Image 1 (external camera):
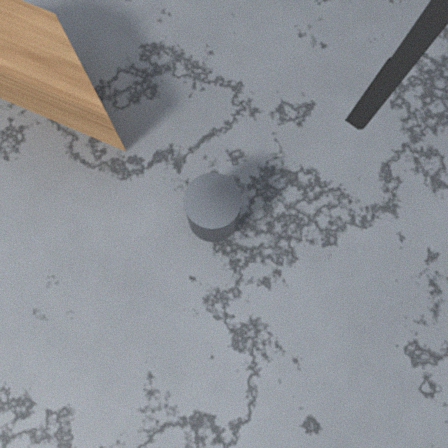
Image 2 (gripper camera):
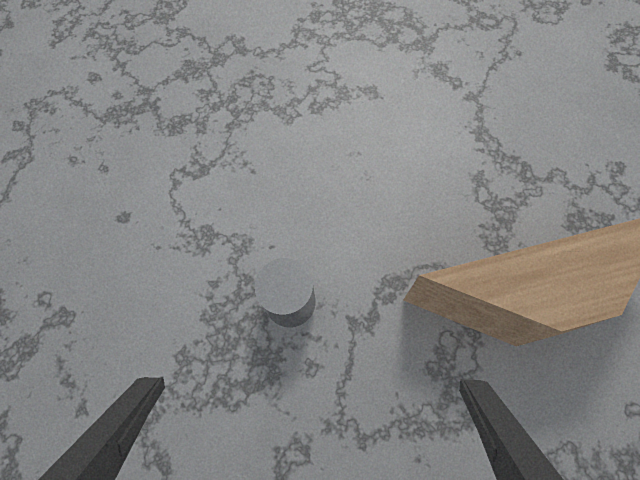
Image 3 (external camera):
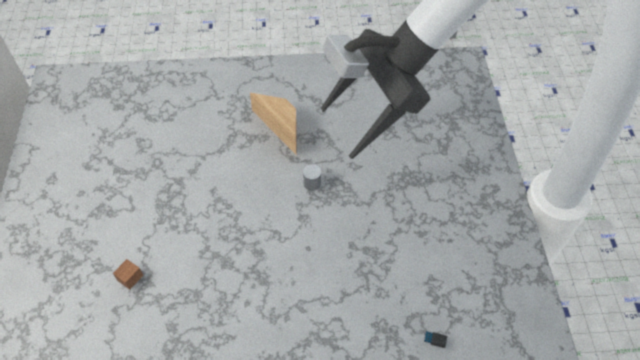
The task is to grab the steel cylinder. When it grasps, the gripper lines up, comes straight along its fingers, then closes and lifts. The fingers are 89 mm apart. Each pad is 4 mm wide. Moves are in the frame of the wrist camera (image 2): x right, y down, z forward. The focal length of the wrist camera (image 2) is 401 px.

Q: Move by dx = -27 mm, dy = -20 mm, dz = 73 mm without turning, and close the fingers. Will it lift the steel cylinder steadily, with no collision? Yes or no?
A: Yes
